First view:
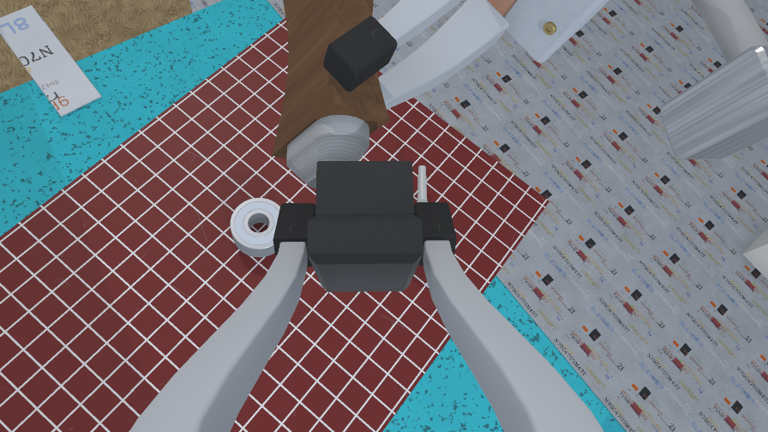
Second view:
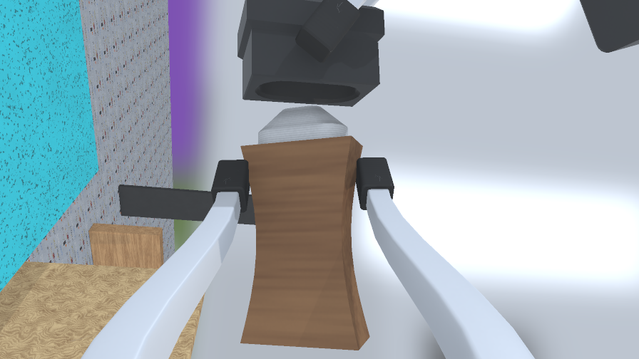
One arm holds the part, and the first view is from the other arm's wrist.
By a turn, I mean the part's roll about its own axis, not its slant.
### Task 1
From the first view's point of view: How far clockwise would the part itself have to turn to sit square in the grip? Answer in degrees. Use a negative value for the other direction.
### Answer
-19
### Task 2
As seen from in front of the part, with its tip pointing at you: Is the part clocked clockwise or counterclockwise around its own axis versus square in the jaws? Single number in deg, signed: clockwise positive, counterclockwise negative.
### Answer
+19
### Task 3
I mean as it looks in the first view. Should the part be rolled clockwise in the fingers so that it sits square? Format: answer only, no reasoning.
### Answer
No
